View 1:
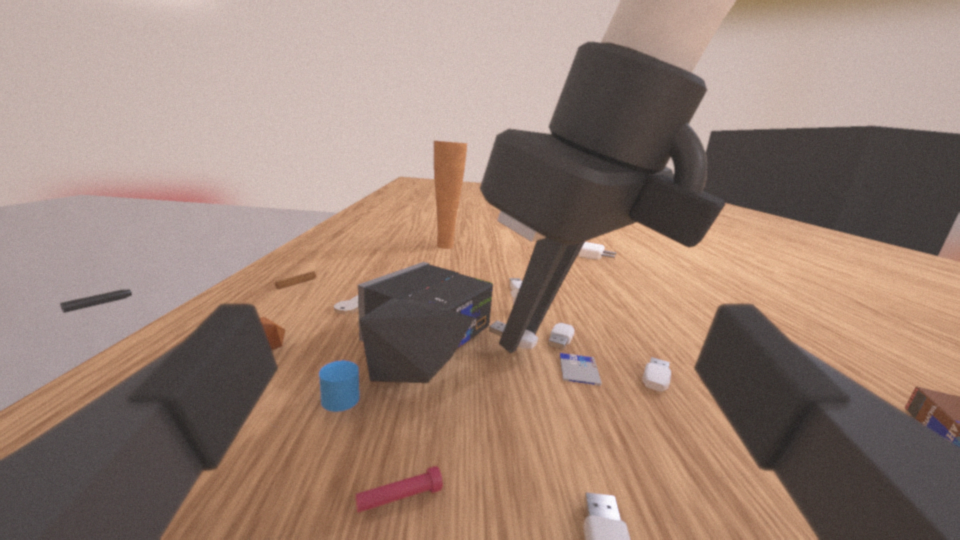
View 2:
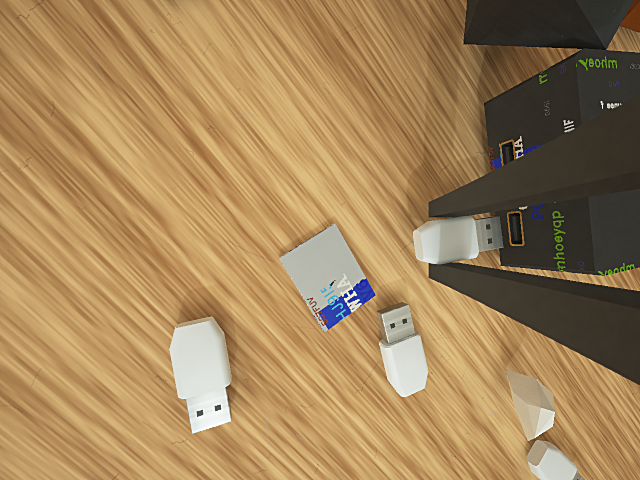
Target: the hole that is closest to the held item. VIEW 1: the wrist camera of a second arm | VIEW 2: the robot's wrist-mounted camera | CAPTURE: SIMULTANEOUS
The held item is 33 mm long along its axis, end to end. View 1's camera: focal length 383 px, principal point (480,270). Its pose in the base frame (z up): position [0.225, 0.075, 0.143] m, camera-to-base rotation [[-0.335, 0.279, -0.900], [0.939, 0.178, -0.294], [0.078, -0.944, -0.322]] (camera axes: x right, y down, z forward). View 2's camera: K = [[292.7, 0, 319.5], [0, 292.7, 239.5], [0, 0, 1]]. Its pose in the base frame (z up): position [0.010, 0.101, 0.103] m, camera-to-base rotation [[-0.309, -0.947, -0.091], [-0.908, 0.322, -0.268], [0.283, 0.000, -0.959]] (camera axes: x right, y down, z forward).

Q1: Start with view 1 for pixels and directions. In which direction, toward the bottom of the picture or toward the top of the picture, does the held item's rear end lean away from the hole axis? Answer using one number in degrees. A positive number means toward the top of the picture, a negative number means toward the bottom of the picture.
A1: -4

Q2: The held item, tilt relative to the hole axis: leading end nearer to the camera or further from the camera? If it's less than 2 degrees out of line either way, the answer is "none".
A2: nearer
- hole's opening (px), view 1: (480,322)
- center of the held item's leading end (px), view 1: (492,325)
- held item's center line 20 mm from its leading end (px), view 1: (517,336)
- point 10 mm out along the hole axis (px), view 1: (492,326)
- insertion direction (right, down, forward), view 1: [-0.86, -0.23, 0.46]
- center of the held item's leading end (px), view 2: (497,231)
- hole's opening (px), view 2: (515,228)
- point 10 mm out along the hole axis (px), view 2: (495,231)
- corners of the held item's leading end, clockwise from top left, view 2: (490,216), (500,215), (504,247), (494,247)
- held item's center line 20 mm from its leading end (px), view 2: (451,239)
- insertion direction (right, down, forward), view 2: [0.95, -0.13, 0.28]
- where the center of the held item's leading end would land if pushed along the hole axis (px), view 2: (517,228)
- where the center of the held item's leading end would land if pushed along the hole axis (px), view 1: (480,321)

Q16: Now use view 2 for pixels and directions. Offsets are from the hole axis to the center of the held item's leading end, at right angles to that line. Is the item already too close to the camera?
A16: Yes
